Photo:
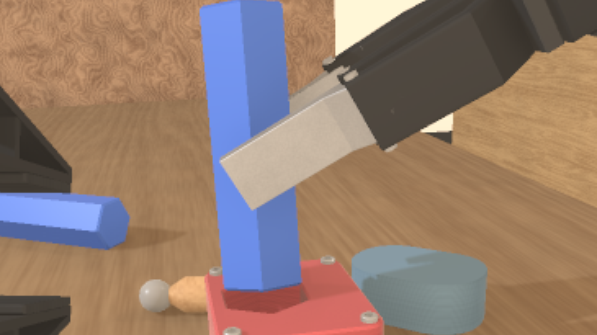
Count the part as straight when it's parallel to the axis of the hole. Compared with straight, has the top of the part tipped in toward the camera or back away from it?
It has tipped 11 degrees back away from the camera.
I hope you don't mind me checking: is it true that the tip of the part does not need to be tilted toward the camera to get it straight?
Yes
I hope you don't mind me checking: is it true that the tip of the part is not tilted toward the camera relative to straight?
No
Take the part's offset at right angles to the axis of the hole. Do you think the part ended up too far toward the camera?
No
